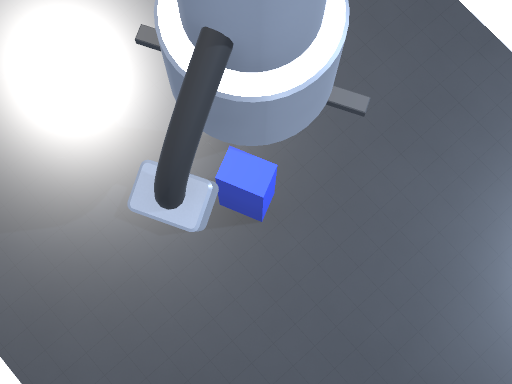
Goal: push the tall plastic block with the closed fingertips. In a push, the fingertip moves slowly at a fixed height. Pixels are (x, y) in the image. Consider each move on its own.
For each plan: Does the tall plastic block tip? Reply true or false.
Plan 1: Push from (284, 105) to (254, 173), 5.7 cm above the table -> true
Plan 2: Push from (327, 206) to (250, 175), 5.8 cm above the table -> true
